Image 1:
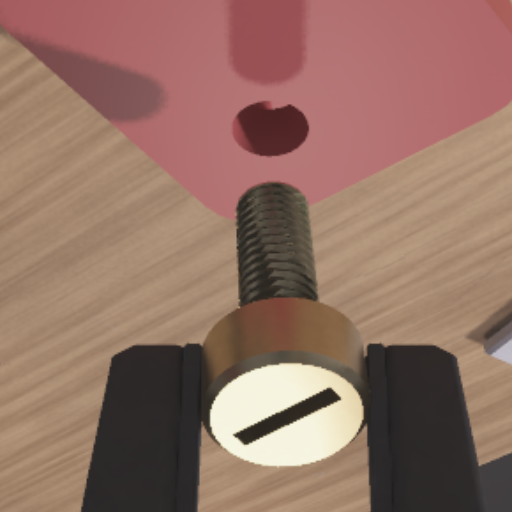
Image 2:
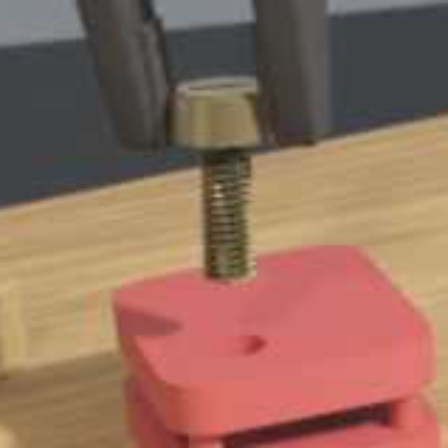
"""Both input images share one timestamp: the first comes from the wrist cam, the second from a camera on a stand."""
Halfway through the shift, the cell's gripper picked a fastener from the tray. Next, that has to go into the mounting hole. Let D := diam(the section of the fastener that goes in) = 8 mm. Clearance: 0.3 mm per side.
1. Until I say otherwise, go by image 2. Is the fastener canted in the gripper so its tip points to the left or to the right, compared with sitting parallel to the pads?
Left
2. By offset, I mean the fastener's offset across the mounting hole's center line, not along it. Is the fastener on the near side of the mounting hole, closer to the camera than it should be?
Yes
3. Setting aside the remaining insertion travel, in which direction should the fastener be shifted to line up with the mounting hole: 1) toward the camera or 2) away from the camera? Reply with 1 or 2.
2
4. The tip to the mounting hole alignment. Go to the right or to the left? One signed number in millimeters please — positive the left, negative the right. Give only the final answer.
0
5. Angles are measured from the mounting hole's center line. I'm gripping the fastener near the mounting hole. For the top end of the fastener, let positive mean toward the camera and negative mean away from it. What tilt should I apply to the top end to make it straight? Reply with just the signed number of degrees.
6
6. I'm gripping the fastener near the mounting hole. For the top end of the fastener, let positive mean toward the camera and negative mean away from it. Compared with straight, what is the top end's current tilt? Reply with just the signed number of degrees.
-6
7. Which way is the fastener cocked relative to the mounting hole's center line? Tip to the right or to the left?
Left
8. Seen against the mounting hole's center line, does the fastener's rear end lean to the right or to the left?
Right
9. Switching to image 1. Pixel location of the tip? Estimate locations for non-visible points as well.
[272, 208]
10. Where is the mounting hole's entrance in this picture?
[270, 129]
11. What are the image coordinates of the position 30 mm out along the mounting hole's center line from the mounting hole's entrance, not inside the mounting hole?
[274, 348]
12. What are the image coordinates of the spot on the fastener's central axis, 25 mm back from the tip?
[284, 387]
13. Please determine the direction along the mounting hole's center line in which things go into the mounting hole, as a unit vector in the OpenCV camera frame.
[-0.02, -0.71, 0.71]
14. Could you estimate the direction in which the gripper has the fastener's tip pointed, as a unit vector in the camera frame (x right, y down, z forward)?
[-0.05, -0.62, 0.79]
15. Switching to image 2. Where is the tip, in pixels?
[228, 277]
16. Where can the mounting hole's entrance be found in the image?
[237, 345]
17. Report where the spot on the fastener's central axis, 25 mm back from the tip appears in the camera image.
[224, 109]
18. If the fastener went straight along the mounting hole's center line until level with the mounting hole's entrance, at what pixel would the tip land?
[236, 347]
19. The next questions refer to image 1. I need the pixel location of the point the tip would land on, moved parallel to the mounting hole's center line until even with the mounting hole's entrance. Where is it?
[270, 133]
